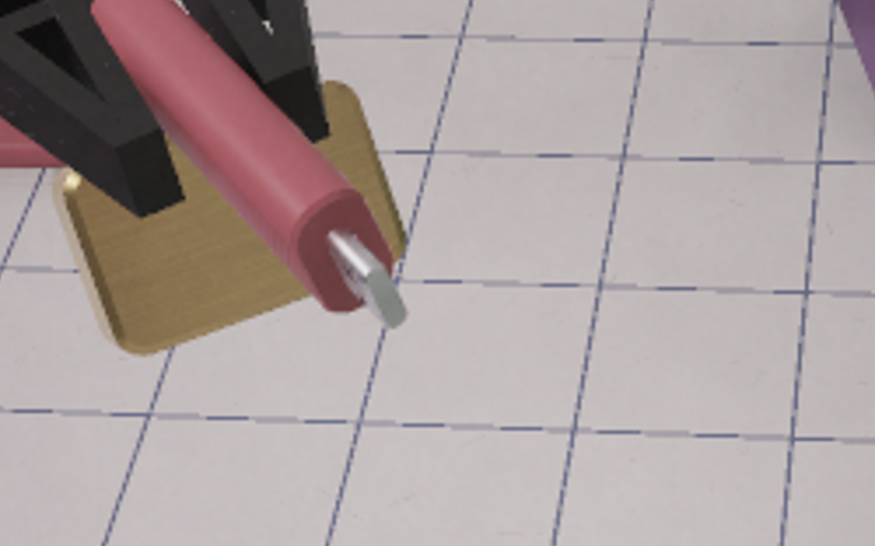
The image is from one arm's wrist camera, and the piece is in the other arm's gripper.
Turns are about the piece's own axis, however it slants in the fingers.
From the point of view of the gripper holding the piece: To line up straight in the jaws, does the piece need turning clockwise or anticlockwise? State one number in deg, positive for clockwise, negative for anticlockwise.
-8

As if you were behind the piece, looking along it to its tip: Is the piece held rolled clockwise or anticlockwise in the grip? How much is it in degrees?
8° clockwise

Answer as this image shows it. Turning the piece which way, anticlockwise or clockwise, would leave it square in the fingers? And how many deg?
8° clockwise
